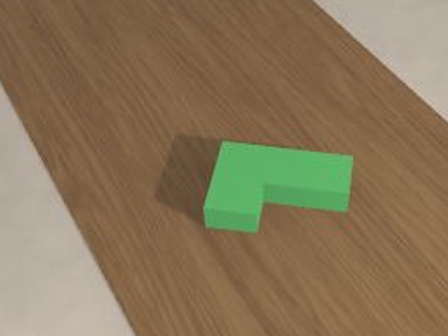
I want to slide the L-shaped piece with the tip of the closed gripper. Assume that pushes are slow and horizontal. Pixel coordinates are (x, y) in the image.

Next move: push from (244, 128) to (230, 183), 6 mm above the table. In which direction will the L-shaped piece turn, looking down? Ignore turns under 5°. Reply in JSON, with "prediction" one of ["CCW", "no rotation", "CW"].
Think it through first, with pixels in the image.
In the image, it goes mostly down.
The center of mass is at (272, 182).
The push's line passes left of the center of mass.
Pushing down, left of the center of mass, turns it counterclockwise.
Answer: {"prediction": "CCW"}
